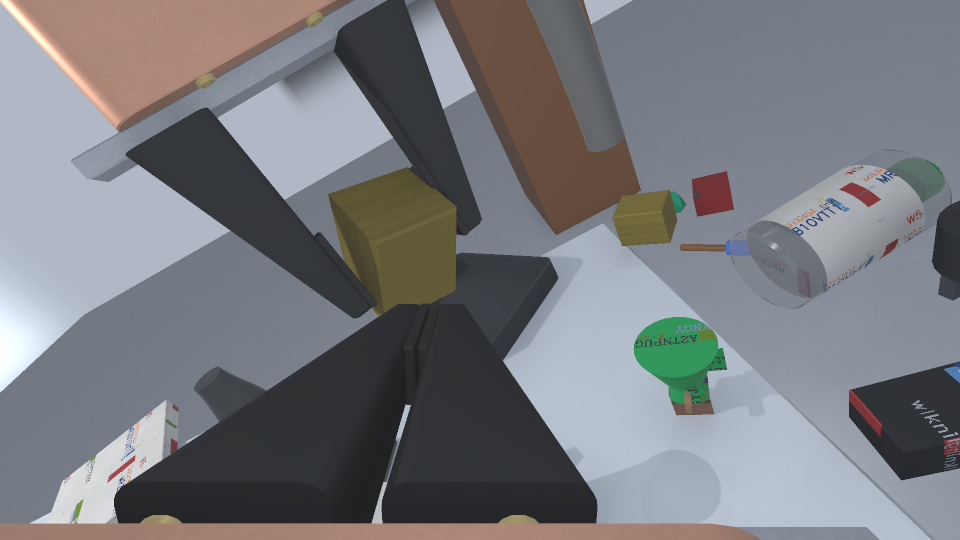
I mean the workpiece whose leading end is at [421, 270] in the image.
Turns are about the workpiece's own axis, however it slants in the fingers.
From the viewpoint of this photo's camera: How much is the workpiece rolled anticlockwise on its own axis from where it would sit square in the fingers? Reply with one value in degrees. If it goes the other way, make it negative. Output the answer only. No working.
-18
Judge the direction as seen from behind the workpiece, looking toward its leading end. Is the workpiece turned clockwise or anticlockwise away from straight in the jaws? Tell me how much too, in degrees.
18° anticlockwise
